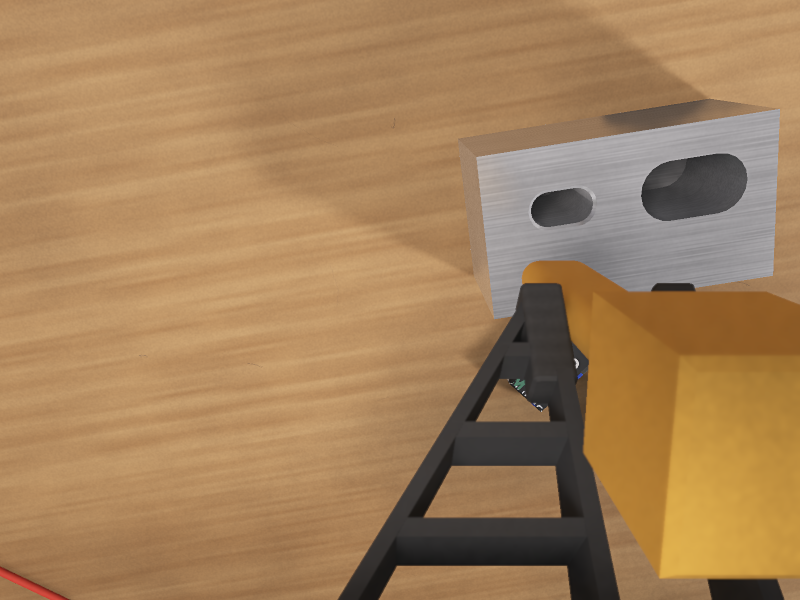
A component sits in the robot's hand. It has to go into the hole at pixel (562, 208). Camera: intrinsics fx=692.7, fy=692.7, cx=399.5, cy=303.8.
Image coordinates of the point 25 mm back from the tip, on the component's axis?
[589, 305]
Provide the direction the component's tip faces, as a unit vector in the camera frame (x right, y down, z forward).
[0.00, -0.22, 0.98]
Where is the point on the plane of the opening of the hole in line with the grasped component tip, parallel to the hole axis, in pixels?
[517, 231]
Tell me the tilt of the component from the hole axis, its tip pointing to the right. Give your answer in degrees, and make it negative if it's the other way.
3
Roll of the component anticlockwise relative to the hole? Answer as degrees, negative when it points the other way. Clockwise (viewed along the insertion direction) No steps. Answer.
-9
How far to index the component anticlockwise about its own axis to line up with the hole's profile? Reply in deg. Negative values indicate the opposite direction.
9
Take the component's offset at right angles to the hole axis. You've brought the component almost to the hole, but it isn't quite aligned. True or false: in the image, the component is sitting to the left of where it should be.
True
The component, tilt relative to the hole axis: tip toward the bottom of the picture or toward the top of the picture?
down
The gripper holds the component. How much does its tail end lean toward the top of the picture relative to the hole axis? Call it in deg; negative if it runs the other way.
8
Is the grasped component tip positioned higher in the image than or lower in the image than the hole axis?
lower
